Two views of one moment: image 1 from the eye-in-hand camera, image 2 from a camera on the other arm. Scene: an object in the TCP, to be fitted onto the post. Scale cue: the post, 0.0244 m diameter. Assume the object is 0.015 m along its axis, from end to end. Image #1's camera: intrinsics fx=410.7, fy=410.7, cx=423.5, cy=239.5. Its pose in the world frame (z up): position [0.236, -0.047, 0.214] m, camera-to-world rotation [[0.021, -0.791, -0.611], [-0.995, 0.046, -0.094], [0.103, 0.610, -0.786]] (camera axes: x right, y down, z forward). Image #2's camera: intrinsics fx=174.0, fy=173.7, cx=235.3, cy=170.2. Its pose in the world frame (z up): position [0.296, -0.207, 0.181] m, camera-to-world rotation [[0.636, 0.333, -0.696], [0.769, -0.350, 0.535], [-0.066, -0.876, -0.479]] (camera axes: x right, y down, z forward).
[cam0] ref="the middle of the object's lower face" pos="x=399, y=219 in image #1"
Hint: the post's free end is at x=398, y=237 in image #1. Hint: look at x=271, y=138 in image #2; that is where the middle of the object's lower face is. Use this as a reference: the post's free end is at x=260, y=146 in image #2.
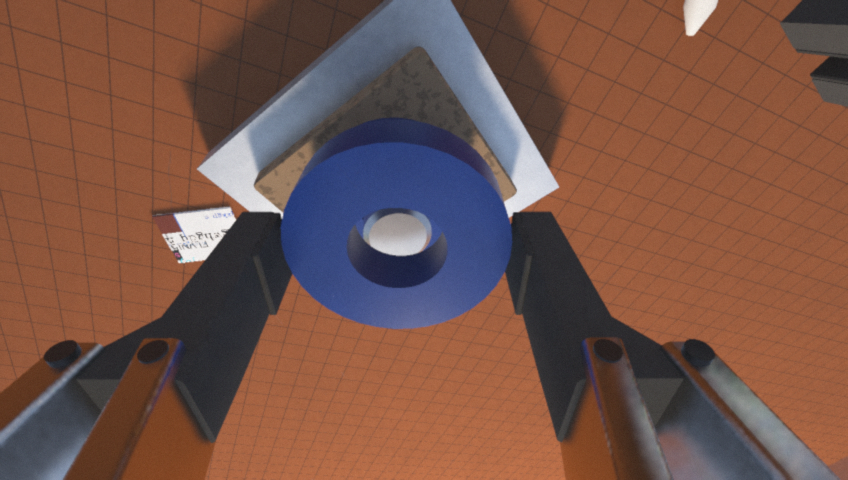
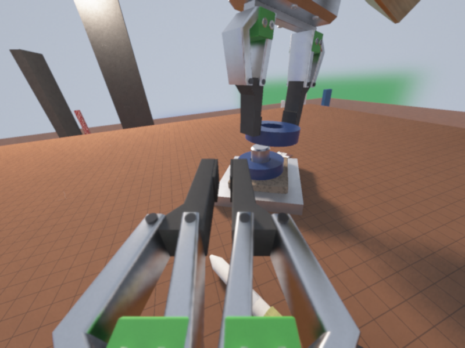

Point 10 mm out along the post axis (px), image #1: x=399, y=255
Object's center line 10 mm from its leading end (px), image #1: x=398, y=239
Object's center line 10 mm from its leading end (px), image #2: x=272, y=130
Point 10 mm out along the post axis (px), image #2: x=260, y=138
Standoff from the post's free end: 14.0 mm
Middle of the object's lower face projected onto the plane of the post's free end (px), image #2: x=270, y=149
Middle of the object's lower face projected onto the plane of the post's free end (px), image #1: x=397, y=195

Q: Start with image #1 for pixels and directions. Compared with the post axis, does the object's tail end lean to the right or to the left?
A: Left

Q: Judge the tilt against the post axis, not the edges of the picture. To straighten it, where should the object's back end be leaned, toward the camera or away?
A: It should be leaned away from the camera.

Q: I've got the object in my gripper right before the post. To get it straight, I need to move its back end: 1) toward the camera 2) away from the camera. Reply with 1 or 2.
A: 2

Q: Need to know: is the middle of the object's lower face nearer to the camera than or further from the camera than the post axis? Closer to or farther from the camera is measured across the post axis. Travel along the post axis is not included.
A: Nearer

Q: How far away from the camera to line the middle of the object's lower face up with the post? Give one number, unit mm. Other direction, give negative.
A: 17.3

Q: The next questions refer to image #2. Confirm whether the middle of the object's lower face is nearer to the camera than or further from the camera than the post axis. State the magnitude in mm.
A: 11.6 mm nearer

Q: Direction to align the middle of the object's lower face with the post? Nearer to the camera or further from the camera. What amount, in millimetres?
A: 11.6 mm further
